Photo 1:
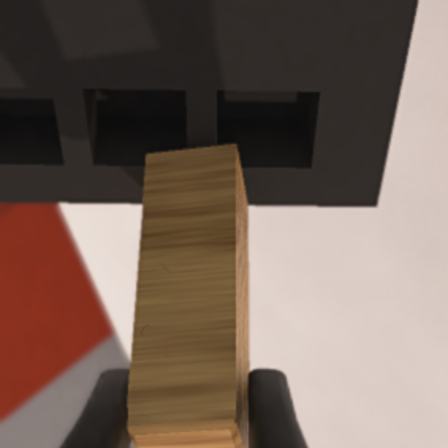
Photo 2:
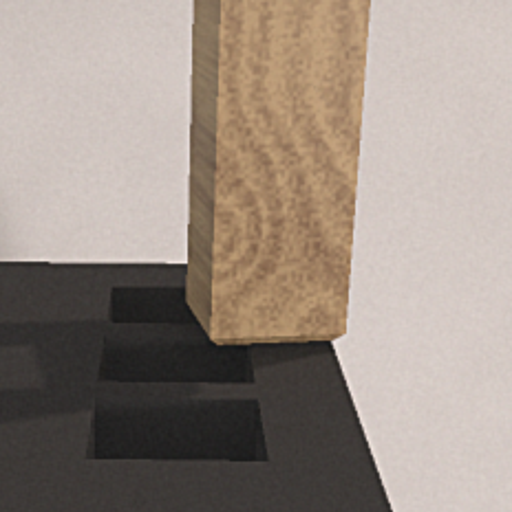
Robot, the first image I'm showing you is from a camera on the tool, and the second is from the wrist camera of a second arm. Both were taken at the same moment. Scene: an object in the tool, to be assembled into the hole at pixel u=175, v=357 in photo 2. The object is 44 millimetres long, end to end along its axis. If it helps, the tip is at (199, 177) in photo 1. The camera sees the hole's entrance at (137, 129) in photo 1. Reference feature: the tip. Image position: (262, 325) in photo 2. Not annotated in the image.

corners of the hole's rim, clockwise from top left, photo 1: (82, 88), (186, 89), (188, 166), (92, 165)
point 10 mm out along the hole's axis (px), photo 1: (132, 183)
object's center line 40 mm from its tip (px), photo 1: (191, 424)
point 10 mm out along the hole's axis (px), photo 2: (178, 244)
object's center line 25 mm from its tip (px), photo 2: (276, 40)
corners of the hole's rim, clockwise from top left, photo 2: (104, 335), (247, 336), (255, 383), (97, 381)
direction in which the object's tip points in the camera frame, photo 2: [0.00, 0.91, 0.42]
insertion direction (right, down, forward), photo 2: [0.00, 0.91, 0.42]
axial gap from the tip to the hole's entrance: 1 mm
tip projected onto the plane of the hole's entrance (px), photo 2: (262, 331)
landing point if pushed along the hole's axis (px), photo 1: (199, 174)

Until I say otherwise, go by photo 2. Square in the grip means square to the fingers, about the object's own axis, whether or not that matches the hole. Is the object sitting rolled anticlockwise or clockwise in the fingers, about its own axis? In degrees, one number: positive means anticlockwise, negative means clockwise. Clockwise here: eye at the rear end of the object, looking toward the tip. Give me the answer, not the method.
8

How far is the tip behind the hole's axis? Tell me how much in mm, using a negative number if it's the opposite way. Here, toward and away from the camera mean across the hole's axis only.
8

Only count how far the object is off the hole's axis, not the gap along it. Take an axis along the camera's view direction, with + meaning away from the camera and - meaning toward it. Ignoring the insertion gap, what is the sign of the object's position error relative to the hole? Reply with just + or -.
+

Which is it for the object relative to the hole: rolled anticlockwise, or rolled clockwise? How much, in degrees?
anticlockwise, 9 deg

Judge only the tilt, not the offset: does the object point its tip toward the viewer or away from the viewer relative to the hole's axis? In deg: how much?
0 deg
